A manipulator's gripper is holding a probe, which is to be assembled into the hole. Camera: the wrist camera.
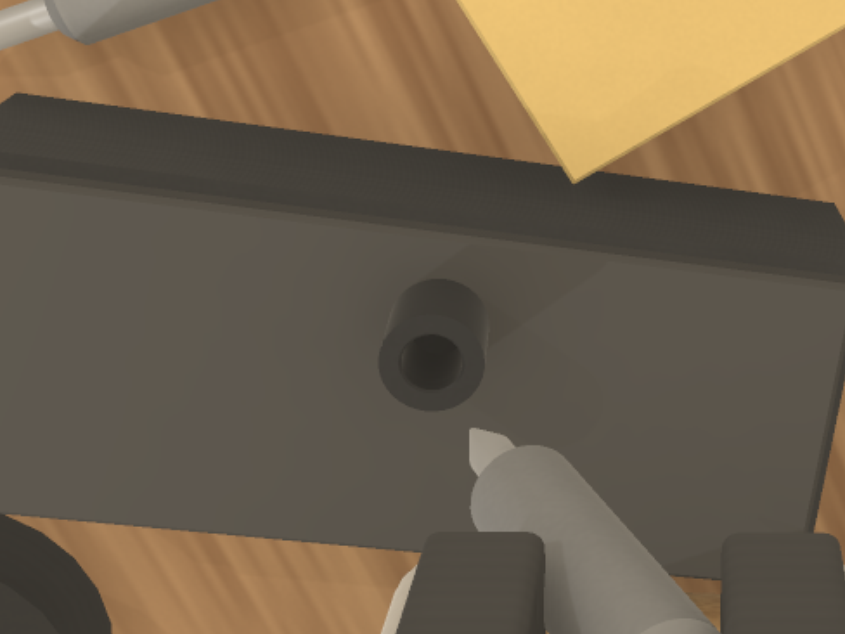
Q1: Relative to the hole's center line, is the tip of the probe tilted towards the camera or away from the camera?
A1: away
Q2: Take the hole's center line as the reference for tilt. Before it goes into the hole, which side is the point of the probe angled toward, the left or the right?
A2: It's angled toward the left.
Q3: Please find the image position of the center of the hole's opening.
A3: (431, 363)
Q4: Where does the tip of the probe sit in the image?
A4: (472, 430)
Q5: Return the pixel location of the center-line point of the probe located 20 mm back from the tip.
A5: (528, 501)
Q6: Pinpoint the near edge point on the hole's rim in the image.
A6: (436, 335)
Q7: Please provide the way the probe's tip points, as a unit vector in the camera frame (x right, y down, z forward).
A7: [-0.44, -0.24, 0.87]
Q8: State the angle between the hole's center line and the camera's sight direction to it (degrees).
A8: 23
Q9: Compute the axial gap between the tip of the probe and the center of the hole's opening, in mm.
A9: 17.9
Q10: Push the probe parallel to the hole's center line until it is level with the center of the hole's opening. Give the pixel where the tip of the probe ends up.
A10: (480, 368)
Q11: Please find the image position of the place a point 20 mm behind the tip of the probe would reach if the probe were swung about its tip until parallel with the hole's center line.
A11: (462, 516)
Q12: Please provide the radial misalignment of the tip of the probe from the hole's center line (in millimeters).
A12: 5.8
